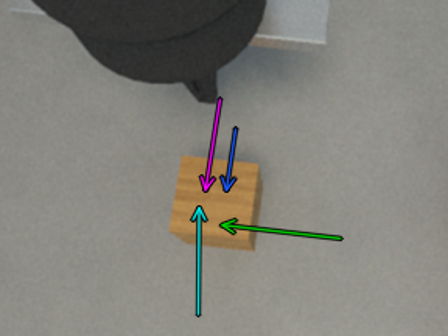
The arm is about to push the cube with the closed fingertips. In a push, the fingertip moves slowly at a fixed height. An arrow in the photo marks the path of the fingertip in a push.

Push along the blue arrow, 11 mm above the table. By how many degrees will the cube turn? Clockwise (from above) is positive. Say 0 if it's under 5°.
0
